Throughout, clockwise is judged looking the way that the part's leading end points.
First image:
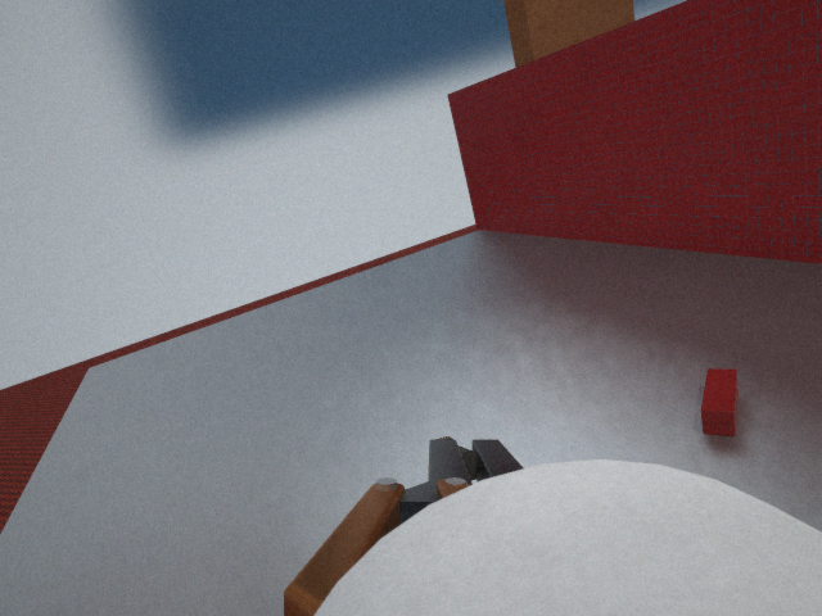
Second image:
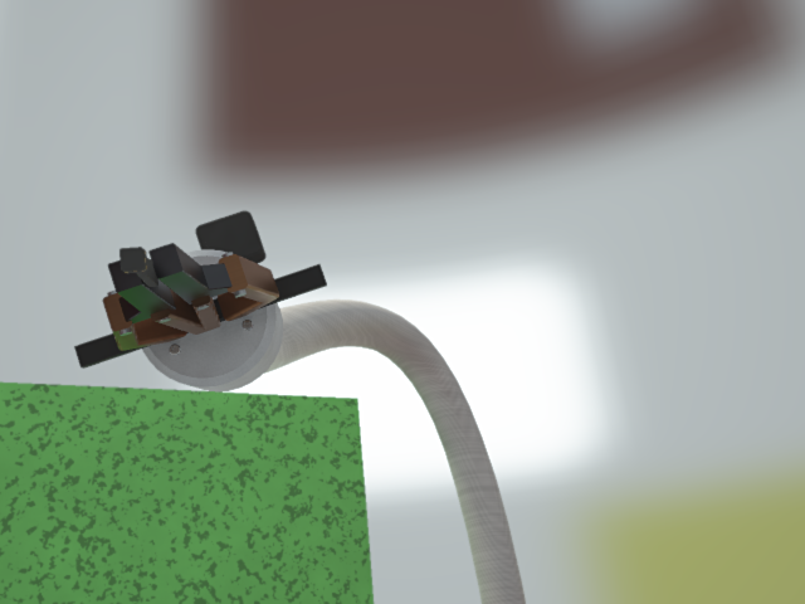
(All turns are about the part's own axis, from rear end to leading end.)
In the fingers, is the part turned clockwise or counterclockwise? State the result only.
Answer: Counterclockwise
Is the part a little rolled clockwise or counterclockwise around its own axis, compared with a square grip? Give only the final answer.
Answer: Counterclockwise
